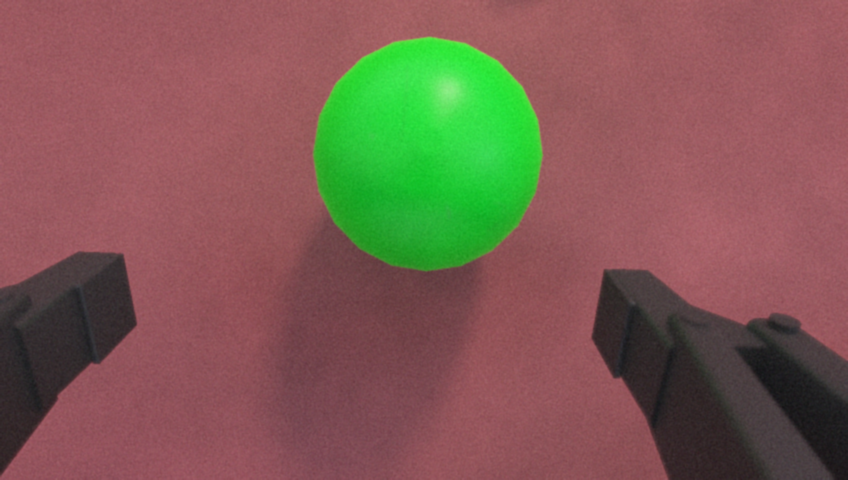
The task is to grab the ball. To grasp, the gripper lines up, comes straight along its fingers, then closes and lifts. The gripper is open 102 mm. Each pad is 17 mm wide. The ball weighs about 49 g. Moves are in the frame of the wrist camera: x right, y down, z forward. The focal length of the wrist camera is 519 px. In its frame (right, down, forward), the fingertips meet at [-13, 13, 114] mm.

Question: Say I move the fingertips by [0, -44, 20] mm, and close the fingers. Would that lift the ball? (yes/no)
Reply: yes

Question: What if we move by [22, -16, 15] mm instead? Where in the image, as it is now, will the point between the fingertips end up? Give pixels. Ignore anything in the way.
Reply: [461, 224]

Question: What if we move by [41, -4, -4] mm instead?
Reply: [558, 281]
